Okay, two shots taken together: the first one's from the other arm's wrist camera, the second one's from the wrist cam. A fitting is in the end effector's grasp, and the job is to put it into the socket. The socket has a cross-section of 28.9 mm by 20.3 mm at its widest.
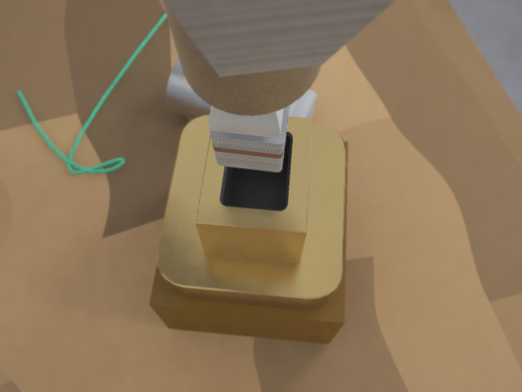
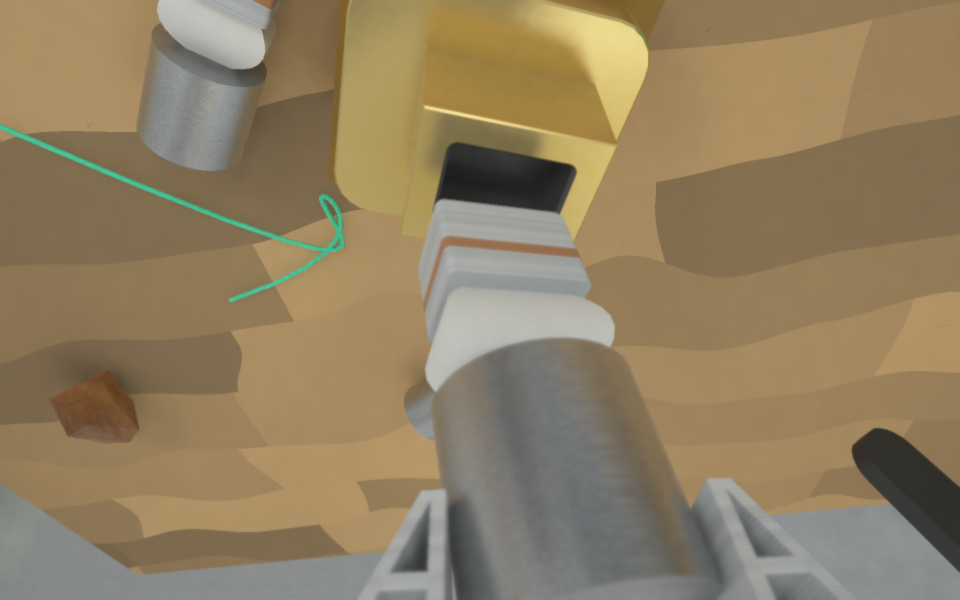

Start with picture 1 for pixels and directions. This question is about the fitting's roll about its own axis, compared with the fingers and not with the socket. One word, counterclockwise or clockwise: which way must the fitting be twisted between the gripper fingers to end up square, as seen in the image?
counterclockwise
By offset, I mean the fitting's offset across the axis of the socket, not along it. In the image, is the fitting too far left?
Yes
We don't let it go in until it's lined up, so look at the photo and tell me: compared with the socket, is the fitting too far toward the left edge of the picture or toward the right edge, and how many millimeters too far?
Toward the left edge, 0.7 mm
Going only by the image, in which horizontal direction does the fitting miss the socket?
Leftward
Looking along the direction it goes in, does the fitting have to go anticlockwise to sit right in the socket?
Yes
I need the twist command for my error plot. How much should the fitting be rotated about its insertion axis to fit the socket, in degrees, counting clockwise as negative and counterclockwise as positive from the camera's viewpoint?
2°
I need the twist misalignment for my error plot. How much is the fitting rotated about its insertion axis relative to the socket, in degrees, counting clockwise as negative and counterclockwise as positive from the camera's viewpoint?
-2°
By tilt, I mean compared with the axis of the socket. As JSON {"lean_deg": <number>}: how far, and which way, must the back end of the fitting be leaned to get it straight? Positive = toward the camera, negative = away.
{"lean_deg": -8}
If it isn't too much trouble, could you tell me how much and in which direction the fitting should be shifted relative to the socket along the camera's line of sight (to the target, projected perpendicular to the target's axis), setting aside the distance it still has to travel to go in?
4.2 mm toward the camera
